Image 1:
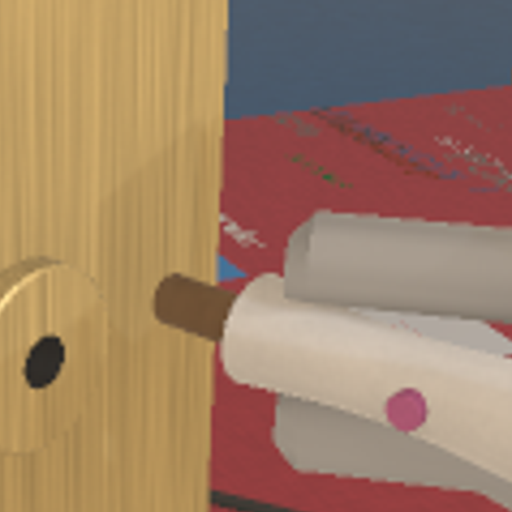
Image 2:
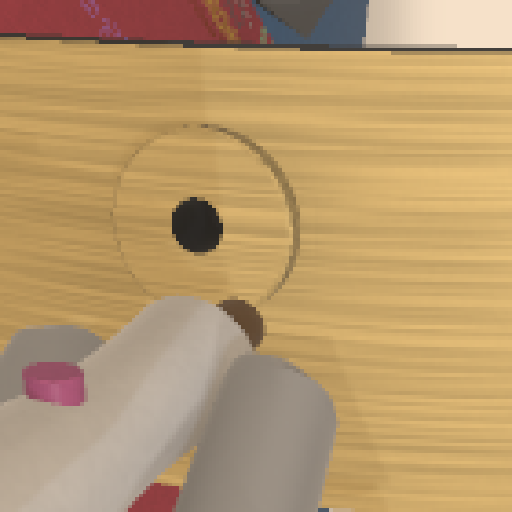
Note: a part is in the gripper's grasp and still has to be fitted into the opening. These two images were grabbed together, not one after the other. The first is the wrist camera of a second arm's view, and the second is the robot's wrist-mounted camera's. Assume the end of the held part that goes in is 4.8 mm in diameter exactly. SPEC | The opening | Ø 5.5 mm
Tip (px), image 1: (168, 297)
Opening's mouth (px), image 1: (44, 362)
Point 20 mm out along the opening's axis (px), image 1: (211, 429)
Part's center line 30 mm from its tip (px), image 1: (455, 397)
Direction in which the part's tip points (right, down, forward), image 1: [-0.77, -0.30, 0.57]
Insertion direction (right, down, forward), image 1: [-0.77, -0.30, 0.57]
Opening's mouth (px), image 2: (196, 226)
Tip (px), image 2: (238, 325)
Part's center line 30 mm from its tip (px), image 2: (47, 473)
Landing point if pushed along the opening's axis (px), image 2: (273, 297)
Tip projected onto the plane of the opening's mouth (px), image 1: (89, 269)
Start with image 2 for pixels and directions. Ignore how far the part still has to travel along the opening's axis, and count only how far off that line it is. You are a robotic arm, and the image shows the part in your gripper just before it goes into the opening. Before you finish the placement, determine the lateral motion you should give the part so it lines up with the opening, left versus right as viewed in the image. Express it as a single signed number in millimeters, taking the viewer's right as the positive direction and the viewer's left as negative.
-8 mm
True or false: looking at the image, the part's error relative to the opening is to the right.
True
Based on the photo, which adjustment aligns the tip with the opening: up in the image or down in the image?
Up
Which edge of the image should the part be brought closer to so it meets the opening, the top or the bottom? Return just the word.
top
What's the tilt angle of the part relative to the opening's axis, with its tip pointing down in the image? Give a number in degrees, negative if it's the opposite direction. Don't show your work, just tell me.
0
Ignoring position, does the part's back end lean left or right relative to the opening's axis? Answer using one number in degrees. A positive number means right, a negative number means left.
0
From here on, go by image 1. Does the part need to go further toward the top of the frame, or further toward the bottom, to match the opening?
Further toward the bottom
